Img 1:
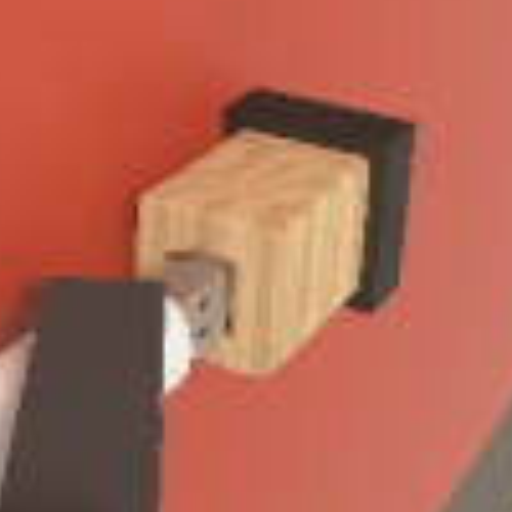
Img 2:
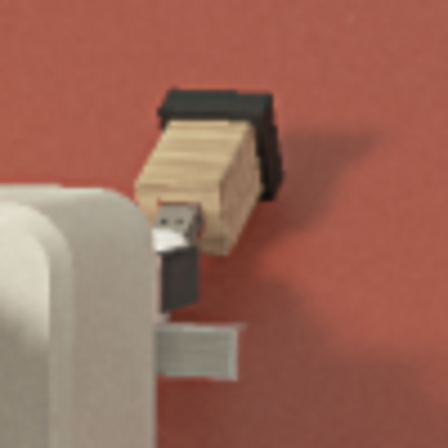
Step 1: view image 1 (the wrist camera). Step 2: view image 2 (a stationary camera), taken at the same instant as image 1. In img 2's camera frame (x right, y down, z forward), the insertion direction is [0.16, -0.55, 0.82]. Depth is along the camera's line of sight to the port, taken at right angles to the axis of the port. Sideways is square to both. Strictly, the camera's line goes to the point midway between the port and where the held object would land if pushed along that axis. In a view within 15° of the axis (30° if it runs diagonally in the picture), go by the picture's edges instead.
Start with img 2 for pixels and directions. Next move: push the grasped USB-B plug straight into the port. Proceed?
Yes. It's lined up and straight, so slide it straight in.
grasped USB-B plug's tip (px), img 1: (200, 290)
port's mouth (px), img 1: (201, 289)
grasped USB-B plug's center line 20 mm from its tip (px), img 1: (100, 364)
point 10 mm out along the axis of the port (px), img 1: (156, 325)
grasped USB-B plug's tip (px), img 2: (182, 220)
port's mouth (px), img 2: (182, 219)
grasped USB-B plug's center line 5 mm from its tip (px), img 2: (175, 233)
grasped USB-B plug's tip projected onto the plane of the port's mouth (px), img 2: (182, 219)
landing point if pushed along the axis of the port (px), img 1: (201, 289)
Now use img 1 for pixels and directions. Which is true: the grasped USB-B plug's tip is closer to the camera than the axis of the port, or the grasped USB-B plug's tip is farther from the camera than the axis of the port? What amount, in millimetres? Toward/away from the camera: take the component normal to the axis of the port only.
0.1 mm farther
